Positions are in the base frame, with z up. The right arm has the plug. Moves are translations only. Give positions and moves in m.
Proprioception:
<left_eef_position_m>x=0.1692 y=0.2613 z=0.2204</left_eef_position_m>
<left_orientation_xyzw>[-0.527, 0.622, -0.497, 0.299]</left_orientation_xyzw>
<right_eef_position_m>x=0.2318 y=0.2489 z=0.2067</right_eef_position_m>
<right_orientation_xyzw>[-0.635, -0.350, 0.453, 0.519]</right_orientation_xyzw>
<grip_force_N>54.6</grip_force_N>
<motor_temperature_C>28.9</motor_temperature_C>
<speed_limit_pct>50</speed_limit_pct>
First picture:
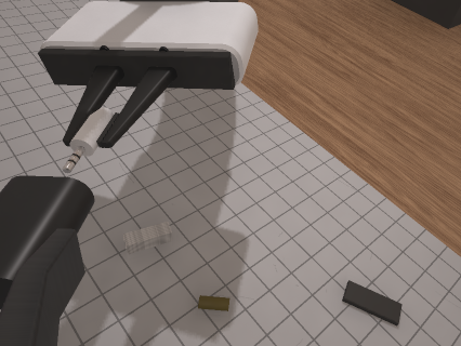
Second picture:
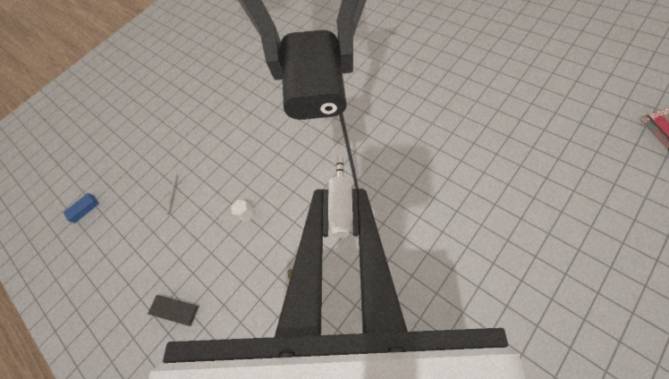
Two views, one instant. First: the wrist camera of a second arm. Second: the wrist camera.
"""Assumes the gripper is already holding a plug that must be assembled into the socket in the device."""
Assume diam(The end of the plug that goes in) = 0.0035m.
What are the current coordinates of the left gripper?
x=0.1692 y=0.2613 z=0.2204
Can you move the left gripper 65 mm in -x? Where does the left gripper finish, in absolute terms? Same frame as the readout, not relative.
x=0.1042 y=0.2613 z=0.2204
